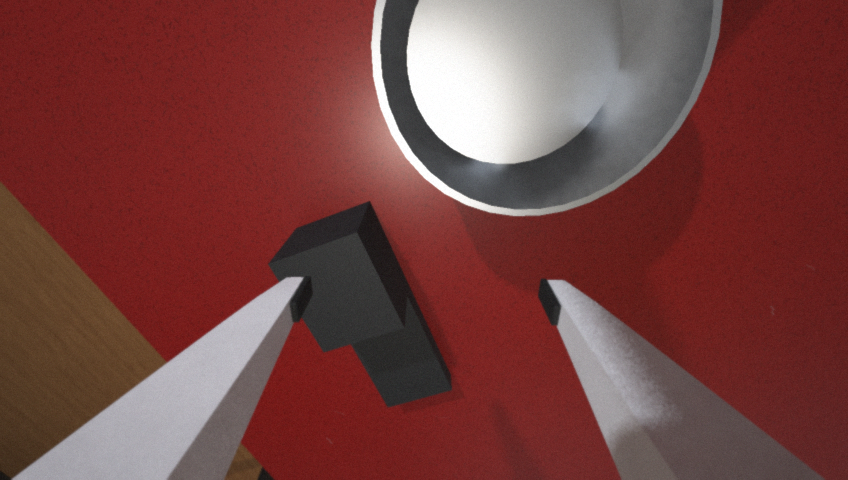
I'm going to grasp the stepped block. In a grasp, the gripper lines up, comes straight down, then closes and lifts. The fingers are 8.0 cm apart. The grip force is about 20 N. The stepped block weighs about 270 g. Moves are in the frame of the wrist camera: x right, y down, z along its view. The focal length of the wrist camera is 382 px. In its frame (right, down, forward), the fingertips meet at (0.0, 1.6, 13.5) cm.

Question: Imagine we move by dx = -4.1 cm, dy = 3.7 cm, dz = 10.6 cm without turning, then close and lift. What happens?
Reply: It's held firmly, and lifts cleanly.

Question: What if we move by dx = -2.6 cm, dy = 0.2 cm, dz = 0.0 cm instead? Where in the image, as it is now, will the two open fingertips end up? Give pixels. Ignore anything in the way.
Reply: (238, 289) and (464, 291)

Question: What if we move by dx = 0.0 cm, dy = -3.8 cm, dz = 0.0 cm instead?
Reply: (312, 176) and (538, 178)

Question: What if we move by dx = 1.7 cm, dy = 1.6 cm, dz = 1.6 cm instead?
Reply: (368, 319) and (570, 321)

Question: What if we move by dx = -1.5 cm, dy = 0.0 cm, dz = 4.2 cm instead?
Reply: (306, 274) and (479, 275)

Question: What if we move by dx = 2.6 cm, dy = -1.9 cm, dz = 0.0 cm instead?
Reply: (387, 230) and (613, 232)

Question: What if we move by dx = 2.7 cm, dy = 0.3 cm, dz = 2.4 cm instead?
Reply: (394, 285) and (586, 288)

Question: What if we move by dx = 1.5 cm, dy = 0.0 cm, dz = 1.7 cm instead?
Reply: (361, 279) and (562, 281)

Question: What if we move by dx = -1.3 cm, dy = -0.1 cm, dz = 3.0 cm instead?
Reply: (302, 275) and (487, 277)
